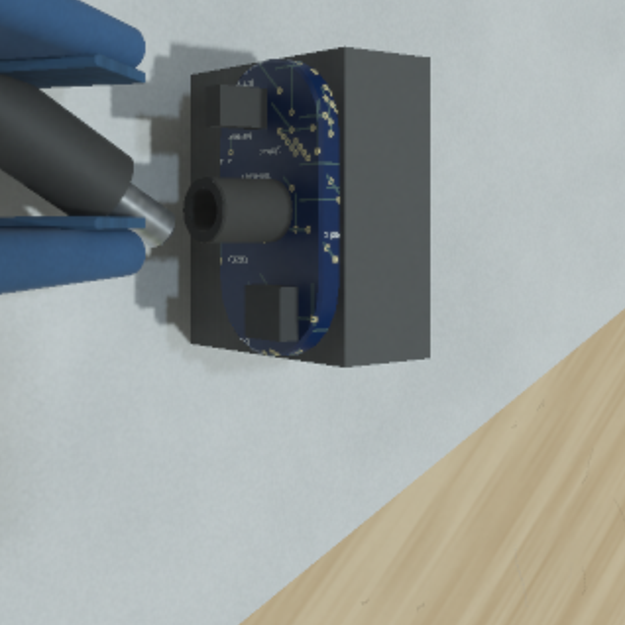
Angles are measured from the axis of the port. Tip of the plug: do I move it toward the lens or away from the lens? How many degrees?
Away from the lens, 2°
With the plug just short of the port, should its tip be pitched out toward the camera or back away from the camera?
Back away from the camera
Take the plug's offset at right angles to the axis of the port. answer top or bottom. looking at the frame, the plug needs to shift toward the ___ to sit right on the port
top
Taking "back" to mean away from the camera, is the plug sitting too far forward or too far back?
too far back
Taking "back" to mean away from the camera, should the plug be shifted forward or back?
forward
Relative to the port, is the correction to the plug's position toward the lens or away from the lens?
Toward the lens
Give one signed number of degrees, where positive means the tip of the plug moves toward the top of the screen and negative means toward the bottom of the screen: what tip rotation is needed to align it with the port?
31
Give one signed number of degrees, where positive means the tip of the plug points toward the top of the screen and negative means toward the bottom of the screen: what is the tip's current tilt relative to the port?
-31
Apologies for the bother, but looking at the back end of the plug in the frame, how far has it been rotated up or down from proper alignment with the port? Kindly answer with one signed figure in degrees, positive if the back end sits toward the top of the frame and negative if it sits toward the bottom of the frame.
+31°
